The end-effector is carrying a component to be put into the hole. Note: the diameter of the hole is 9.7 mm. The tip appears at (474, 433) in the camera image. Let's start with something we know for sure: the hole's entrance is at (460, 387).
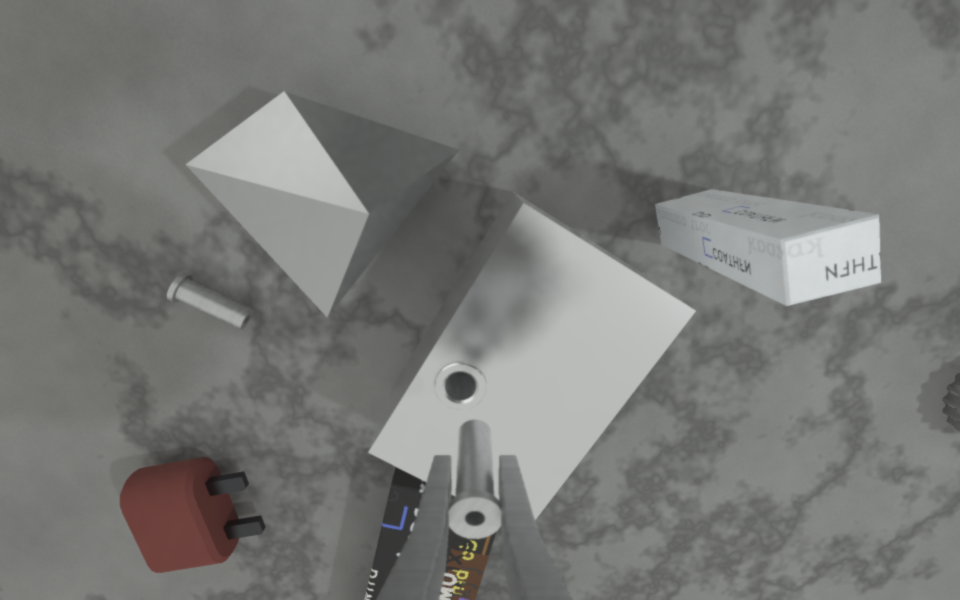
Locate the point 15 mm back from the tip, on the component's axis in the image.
(474, 475)
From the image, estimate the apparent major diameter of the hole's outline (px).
32
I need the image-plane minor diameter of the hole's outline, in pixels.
29
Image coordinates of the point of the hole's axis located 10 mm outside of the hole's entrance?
(459, 403)
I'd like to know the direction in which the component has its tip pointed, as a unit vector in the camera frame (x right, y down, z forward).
[-0.01, -0.40, 0.92]
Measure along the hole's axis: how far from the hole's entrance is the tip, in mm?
25 mm
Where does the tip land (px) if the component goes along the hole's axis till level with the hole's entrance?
(475, 389)
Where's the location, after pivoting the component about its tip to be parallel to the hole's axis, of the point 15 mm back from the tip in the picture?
(474, 469)
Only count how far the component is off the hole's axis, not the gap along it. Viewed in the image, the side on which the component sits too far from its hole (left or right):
Right
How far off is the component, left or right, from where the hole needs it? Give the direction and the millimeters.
4 mm right
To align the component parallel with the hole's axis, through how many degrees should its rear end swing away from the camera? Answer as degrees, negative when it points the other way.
-6.7
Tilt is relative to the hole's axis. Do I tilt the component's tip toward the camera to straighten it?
No.
